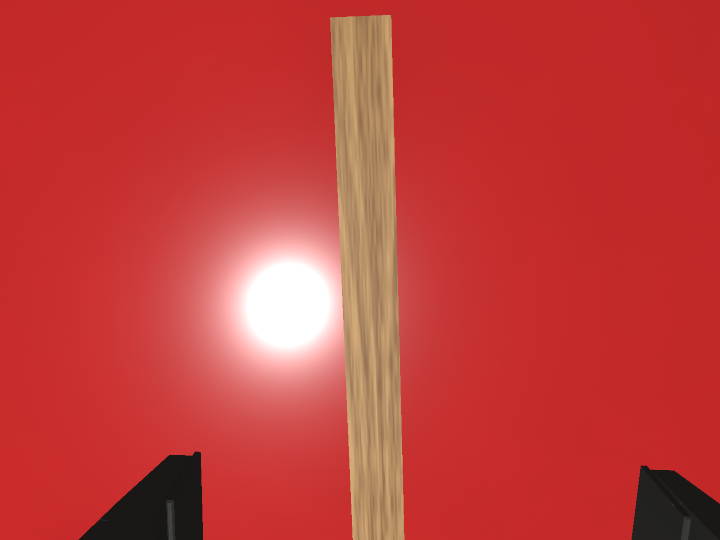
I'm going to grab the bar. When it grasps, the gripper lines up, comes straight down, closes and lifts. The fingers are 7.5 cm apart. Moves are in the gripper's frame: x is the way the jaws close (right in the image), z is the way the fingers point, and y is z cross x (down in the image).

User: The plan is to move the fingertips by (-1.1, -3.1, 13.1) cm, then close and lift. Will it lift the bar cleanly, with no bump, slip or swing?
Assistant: No.

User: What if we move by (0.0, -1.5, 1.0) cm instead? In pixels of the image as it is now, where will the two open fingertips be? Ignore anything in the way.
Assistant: (214, 395) and (621, 407)

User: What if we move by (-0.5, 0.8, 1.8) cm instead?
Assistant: (203, 486) and (570, 497)

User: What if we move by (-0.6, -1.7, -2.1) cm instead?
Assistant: (111, 470) and (668, 487)

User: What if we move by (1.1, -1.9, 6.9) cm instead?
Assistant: (306, 299) and (576, 306)

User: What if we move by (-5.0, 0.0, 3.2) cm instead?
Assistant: (16, 412) and (348, 422)
